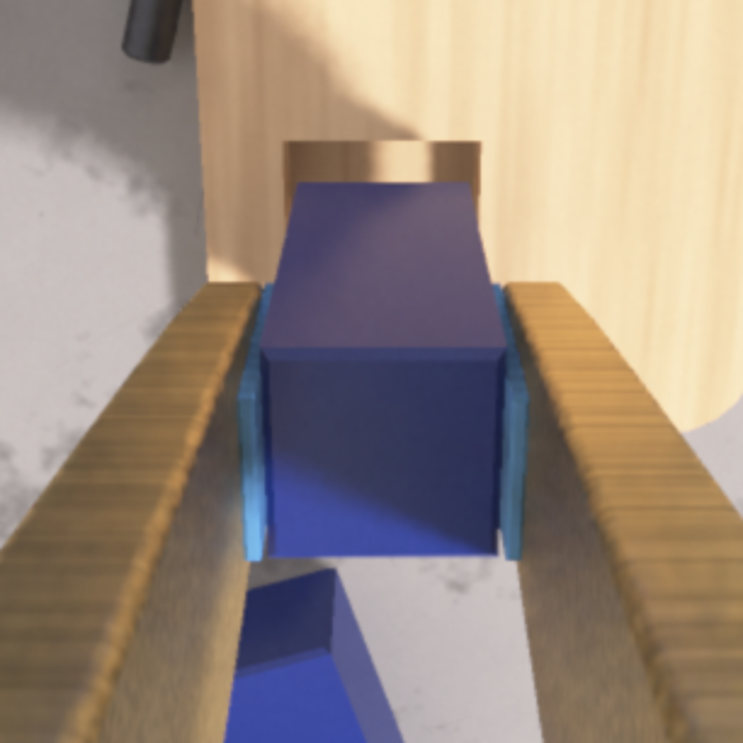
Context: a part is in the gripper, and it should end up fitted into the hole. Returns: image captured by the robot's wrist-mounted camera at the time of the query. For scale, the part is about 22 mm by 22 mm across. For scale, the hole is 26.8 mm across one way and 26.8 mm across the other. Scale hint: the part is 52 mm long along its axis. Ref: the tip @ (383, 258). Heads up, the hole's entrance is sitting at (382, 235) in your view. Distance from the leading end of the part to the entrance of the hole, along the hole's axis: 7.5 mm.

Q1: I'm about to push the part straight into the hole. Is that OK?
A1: Yes. It's lined up and straight, so push it straight in.
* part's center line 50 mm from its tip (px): (383, 447)
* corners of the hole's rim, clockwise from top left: (282, 141), (481, 141), (476, 324), (287, 324)
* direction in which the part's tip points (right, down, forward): [0.00, -0.35, 0.94]
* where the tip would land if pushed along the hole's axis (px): (383, 240)
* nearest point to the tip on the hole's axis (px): (382, 253)
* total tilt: 0.2°
